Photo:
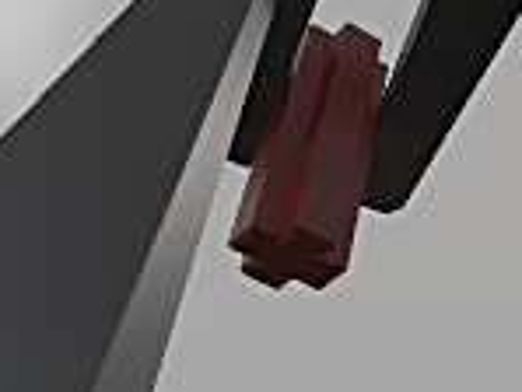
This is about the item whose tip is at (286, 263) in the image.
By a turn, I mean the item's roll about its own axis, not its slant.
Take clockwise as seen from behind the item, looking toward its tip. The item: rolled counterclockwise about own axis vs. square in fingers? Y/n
yes
